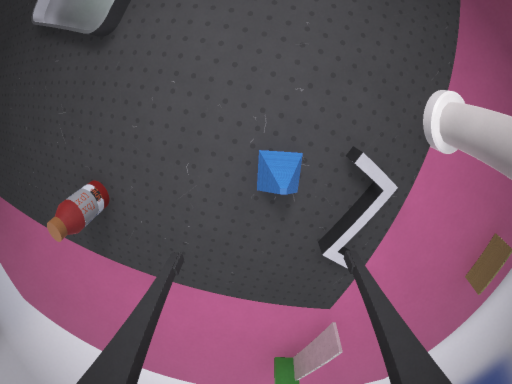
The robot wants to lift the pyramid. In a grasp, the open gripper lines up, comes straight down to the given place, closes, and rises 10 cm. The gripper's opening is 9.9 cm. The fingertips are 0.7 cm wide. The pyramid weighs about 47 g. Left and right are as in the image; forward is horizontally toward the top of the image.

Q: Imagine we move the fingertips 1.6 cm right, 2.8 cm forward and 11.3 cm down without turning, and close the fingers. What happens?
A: The fingers miss it, and close on air.

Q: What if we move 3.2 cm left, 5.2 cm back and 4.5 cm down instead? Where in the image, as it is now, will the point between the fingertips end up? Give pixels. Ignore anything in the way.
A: [227, 264]

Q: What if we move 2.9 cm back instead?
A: [262, 288]
